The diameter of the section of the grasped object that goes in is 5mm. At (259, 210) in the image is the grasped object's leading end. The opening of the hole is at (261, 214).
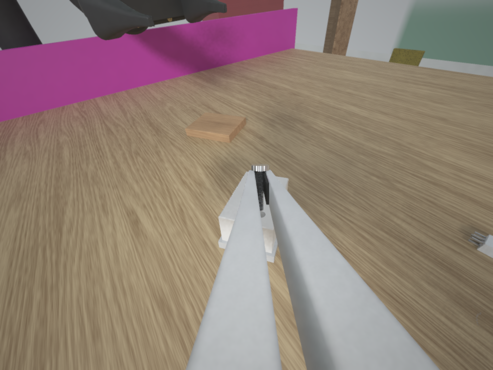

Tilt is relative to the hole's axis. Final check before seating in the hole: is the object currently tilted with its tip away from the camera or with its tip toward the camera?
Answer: It is tilted with its tip 25° toward the camera.
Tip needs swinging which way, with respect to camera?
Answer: Away from the camera.
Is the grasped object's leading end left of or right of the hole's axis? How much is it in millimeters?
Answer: Left, 1 mm
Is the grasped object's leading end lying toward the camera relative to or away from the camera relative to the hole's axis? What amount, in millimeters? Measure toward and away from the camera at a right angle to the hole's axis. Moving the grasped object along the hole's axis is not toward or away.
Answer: Toward, 2 mm
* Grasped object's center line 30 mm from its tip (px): (260, 166)
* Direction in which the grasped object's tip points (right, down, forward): [0.01, 0.98, 0.21]
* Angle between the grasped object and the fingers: 98 deg
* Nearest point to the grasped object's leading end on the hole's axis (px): (261, 207)
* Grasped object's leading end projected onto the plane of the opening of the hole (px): (259, 216)
